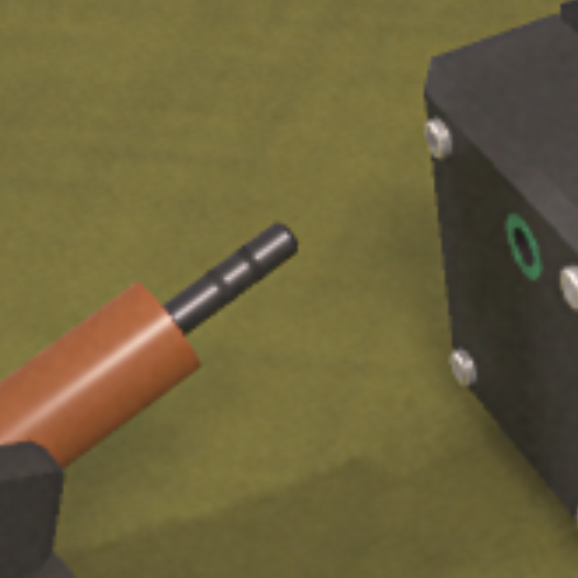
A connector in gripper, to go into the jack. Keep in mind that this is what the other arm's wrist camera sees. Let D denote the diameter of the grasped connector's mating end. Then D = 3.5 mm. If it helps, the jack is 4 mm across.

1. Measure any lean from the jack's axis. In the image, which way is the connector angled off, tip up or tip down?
Tip up

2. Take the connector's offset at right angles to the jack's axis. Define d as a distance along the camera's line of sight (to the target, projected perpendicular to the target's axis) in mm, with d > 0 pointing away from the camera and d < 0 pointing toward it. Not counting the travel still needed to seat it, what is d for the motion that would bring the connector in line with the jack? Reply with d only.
-3.9

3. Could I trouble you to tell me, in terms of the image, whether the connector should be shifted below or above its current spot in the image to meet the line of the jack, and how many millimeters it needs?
Below, 8.9 mm

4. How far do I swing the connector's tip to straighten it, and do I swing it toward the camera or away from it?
5°, away from the camera

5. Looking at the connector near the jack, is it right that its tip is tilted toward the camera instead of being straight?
Yes

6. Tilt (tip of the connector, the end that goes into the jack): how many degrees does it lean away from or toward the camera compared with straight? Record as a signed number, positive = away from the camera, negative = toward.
-5°
